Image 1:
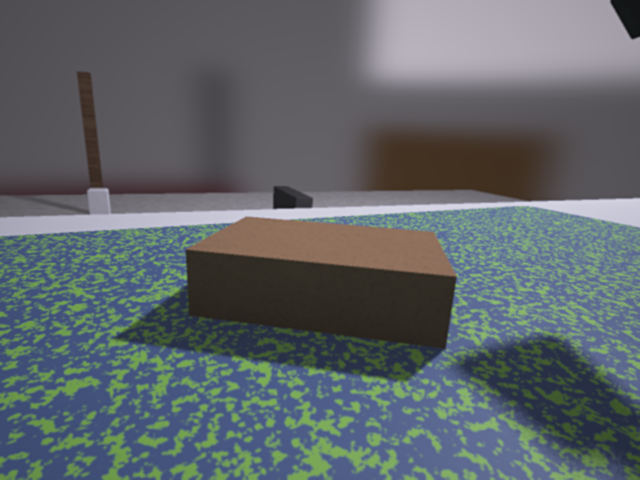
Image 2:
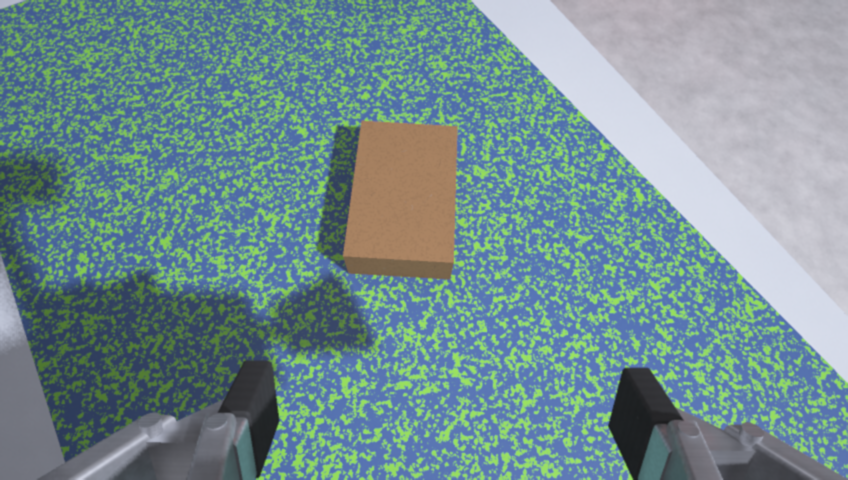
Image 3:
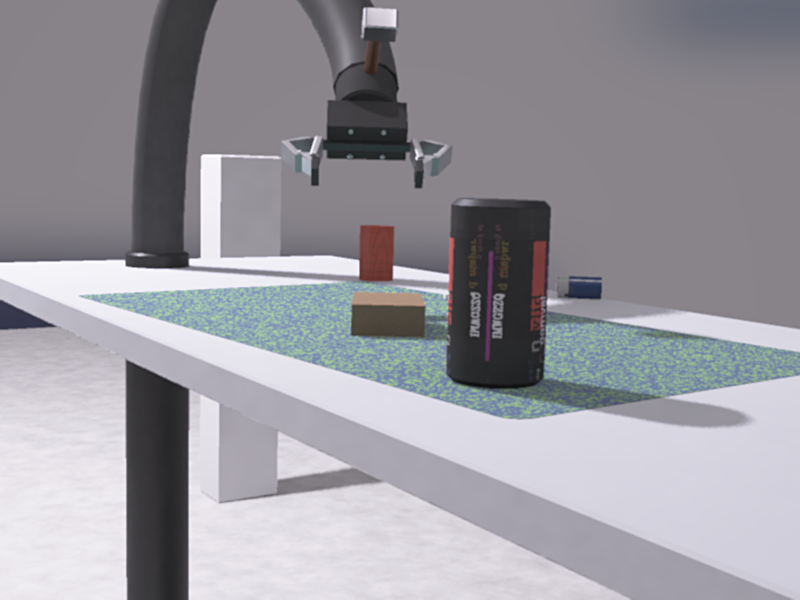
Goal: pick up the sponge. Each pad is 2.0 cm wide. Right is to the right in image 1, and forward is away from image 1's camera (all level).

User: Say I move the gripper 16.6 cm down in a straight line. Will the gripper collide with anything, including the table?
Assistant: Yes
